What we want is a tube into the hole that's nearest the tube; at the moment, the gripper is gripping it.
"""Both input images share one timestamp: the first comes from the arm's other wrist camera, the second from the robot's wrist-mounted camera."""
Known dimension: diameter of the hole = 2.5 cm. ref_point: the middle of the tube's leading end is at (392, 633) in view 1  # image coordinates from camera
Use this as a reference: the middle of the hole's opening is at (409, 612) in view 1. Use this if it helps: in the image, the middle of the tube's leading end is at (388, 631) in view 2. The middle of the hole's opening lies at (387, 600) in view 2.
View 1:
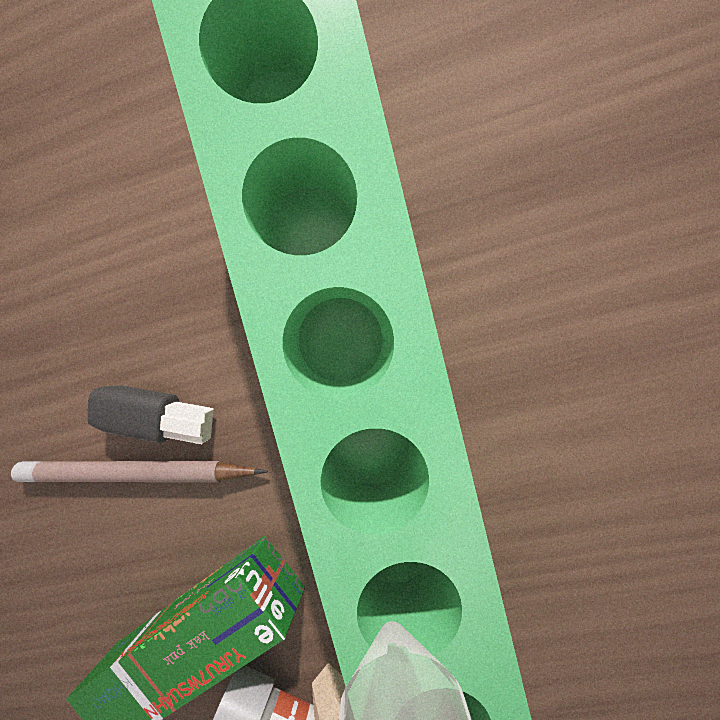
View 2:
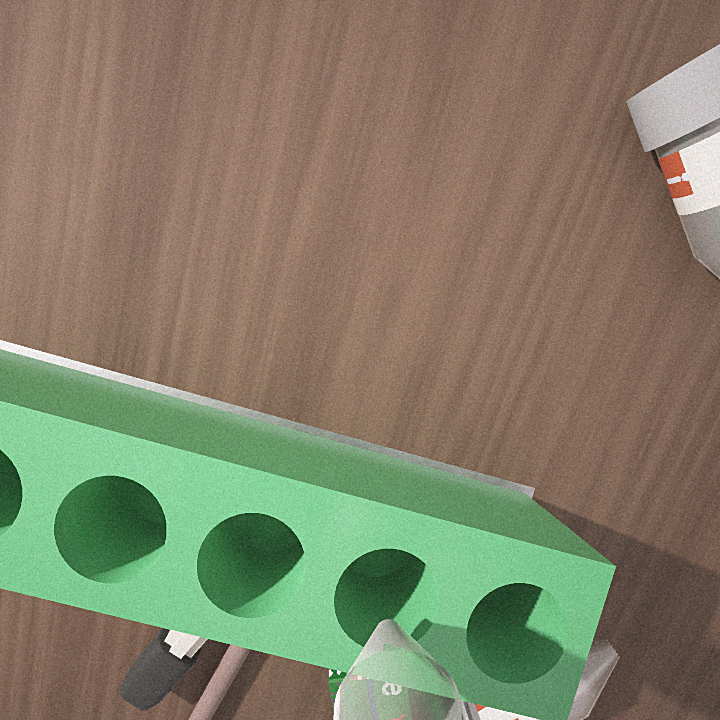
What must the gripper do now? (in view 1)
Tilt the tube's tail end 2° further from the camera, pivoting on its tip. Move the tube 0.005 m to the right and 0.002 m nearer to the camera. Then guide it straight in.
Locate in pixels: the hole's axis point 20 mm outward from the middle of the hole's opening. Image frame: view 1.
(425, 685)
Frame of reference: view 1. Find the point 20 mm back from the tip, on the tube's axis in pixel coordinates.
(402, 711)
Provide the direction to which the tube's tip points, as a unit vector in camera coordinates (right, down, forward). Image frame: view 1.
[0.00, -0.04, 1.00]
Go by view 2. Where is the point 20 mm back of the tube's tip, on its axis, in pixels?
(397, 709)
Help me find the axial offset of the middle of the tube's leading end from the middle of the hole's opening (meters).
0.003 m
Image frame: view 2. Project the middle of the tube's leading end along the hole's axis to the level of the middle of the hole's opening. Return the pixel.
(386, 621)
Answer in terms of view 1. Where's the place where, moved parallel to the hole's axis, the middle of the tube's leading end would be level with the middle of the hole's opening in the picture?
(390, 623)
